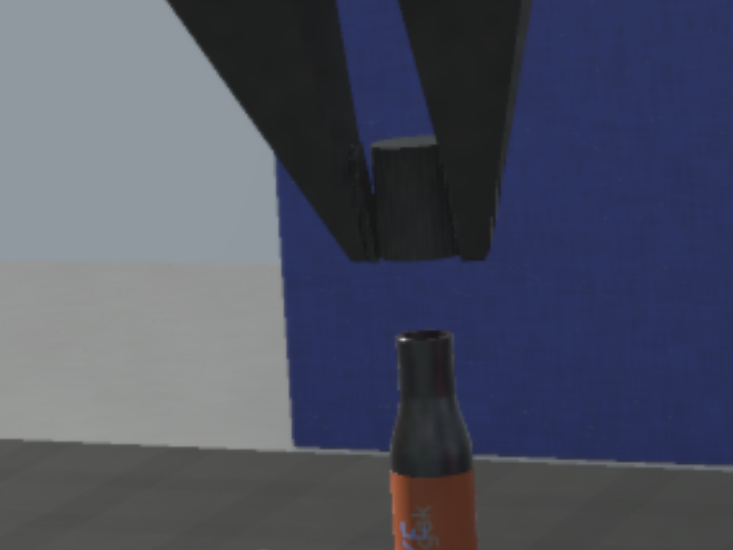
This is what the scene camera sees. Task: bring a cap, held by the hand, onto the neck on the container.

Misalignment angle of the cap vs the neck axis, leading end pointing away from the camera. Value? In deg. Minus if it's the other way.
0.0
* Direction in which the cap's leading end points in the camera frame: [0.10, 0.99, 0.09]
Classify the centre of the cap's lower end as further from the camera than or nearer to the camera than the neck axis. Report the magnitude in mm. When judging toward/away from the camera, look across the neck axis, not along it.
Hard to tell from this view: somewhere between 15.0 mm nearer and 3.0 mm nearer. I'd look again from closer, or from another side.
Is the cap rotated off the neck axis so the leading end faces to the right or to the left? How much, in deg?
Right, 1.5°
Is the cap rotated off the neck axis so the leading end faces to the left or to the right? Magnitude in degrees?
Right, 1.5°
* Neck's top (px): [424, 334]
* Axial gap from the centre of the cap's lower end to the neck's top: 17.6 mm
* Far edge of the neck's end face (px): [423, 329]
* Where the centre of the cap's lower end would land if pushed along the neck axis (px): [427, 339]
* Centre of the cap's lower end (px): [422, 254]
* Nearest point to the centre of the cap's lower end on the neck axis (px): [419, 250]
